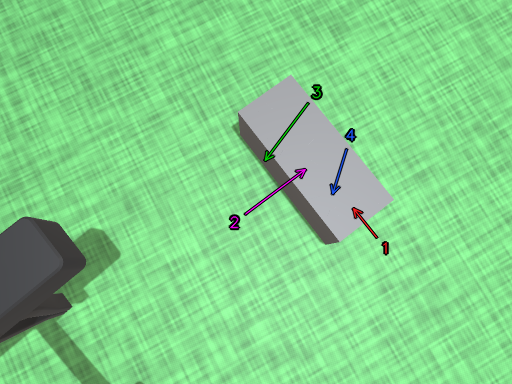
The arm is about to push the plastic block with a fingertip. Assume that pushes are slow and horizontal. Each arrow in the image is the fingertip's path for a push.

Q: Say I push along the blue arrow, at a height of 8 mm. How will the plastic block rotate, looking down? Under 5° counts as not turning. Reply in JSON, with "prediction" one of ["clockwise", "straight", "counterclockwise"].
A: {"prediction": "clockwise"}
